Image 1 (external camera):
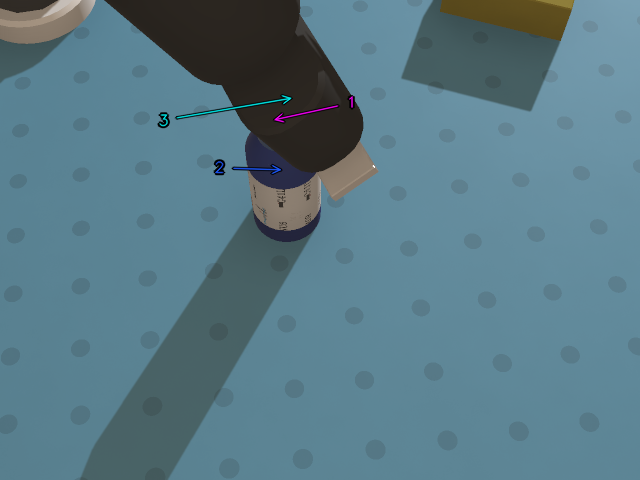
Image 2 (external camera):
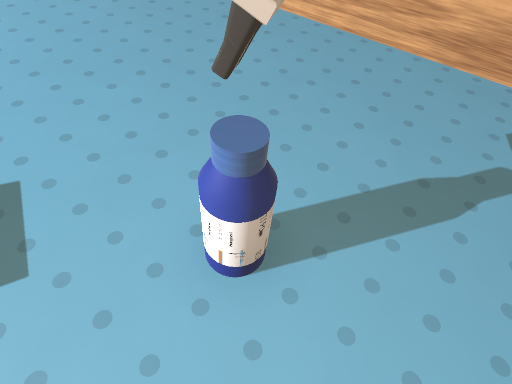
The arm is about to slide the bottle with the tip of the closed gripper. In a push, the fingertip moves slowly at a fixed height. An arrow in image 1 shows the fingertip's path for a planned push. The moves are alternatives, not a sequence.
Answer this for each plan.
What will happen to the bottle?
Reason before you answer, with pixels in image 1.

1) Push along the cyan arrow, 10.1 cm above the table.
Center of mass: (284, 173)
Path: (176, 117) to (290, 98)
The push is 10.1 cm up, and the edge of the base is 2.2 cm past the center of mass.
Tipping takes table friction over about 0.2, and most tables have more.
Answer: It starts to tip over.

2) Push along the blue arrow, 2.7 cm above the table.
Center of mass: (284, 173)
Path: (233, 168) to (280, 169)
The push is 2.7 cm up, and the edge of the base is 2.2 cm past the center of mass.
Tipping takes table friction over about 0.8, and most tables have less.
Answer: It slides along, and stays upright.
